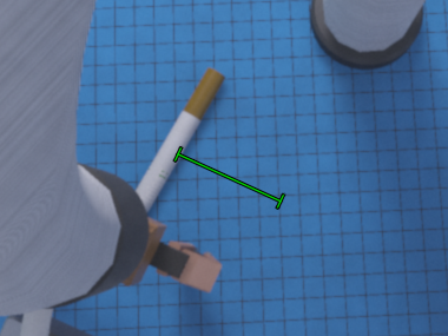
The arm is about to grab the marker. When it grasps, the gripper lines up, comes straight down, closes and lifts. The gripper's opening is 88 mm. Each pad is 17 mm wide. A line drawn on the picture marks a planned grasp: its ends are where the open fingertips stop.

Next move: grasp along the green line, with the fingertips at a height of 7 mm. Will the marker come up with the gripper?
No
